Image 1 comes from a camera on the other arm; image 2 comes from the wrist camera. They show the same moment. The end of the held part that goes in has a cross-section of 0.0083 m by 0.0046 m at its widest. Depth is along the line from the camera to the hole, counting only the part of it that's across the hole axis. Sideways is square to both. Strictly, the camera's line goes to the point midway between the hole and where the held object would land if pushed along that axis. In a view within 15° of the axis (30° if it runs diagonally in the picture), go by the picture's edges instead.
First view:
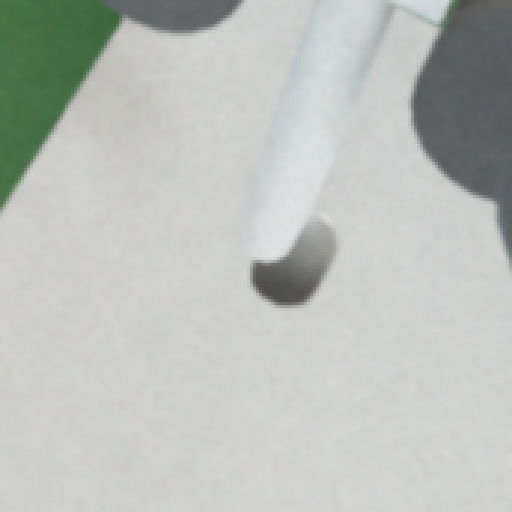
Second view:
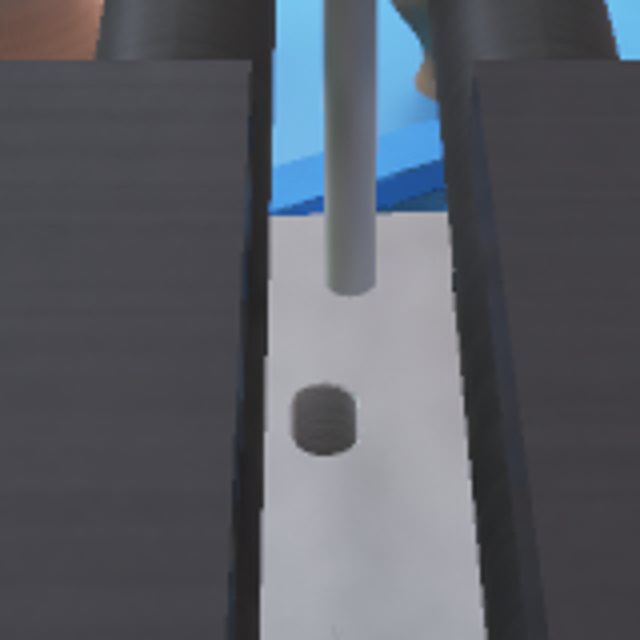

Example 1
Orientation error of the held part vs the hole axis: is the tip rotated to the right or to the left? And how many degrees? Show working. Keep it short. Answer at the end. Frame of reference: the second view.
Tip at (349, 274)
20 mm back along its center line: (349, 70)
If it were straight, that would be at (345, 73)
The difference has a component of 4.1 px to the right
At about 11.7 px/mm, that's 4.1 / 11.7 = 0.4 mm
Its top leans asin(0.4 / 20) = 1° that way, so its tip points to the left
=> 1° left

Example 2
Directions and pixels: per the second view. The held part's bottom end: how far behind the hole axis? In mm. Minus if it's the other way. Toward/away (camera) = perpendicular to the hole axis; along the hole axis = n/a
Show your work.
The second view: tip at (349, 274), hole at (325, 418)
The first view: tip at (272, 218), hole at (294, 256)
Let g be the gap along the axis, d the offset away from the second view's camera, and s the offset to the right in the second view
s ≈ 2.5 mm
In the second view it looks 12.1 mm out along the axis: 0.78 g + 0.62 d - 0.01 s = 12.1
In the first view it looks 1.9 mm out along the axis: 0.48 g - 0.87 d + 0.06 s = 1.9
Solving: g = 11.9 mm, d = 4.6 mm
=> 4.6

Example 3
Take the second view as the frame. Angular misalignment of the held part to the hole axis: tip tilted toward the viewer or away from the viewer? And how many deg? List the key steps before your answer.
If it were straight, the held part would be seen about 57° from end-on
It's seen about 58° from end-on
Its top leans 58 - 57 = 1° away from the viewer, so its tip points toward the viewer
=> 1° toward

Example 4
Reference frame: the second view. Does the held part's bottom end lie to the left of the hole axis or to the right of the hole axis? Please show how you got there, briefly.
Tip at (349, 274), hole at (325, 418)
Gap along the axis ≈ 11.9 mm
Pushed straight in, it lands at (351, 385)
Its miss has a component of 27.0 px to the right
Scale that way ≈ 10.95 px/mm
Offset = 27.0 / 10.95 = 2.5 mm
=> right
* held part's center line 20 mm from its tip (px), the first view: (321, 91)
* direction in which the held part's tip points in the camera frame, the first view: [-0.04, 0.42, 0.91]
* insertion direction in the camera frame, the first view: [-0.07, 0.43, 0.90]
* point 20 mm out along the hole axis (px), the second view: (320, 223)
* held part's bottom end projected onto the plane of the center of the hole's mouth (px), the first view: (244, 284)

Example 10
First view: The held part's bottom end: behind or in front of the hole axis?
in front

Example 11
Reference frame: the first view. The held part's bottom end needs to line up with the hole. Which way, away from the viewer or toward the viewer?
away
